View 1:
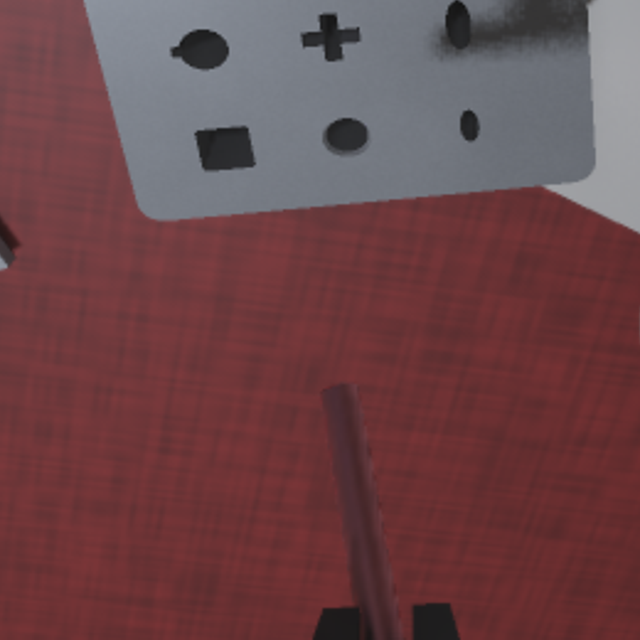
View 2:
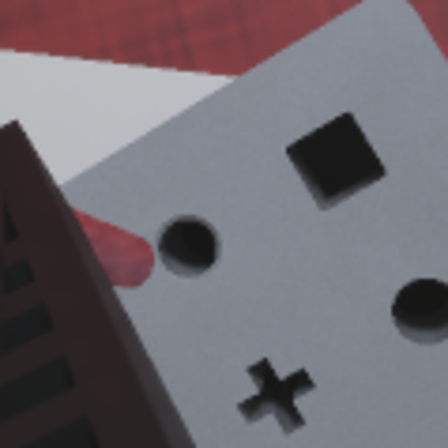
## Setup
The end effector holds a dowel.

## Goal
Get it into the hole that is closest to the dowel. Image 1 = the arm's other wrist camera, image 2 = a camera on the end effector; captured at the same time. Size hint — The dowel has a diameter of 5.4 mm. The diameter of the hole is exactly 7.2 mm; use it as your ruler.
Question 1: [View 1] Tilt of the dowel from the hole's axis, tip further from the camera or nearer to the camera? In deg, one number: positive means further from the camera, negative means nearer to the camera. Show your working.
If it were straight, the dowel would be seen about 52° from end-on
It's seen about 75° from end-on
Its tail end leans 75 - 52 = 23° further from the camera, so its tip points nearer to the camera
So: -23
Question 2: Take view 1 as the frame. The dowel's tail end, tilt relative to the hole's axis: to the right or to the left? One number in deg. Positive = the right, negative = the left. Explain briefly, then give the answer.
Tip at (338, 388)
20 mm back along its center line: (367, 558)
If it were straight, that would be at (332, 535)
The difference has a component of 36.7 px to the right
At about 8.15 px/mm, that's 36.7 / 8.15 = 4.5 mm
Its tail end leans asin(4.5 / 20) = 13° that way, so its tip points to the left
So: 13
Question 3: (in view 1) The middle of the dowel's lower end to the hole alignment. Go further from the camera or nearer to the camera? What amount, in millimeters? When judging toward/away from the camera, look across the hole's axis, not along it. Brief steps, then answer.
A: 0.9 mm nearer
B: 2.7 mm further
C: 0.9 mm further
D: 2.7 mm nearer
Tip at (338, 388), hole at (347, 137)
Gap along the axis ≈ 45.4 mm
Pushed straight in, it lands at (348, 149)
Its miss has a component of 12.4 px further from the camera
Scale that way ≈ 4.6 px/mm
Offset = 12.4 / 4.6 = 2.7 mm
So: D
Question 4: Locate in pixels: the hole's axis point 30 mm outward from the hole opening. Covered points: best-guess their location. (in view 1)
(341, 282)
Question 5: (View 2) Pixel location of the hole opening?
(187, 249)
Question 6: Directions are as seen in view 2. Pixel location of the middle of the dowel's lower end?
(131, 262)
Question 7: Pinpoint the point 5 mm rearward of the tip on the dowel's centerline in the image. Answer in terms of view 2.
(107, 253)
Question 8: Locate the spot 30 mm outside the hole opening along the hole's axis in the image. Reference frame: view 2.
(161, 272)
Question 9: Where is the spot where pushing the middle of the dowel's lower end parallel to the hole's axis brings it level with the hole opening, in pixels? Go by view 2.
(176, 229)
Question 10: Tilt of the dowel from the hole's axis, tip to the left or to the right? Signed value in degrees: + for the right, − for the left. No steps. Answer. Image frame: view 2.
20
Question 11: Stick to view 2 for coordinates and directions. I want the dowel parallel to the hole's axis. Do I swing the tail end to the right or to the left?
right
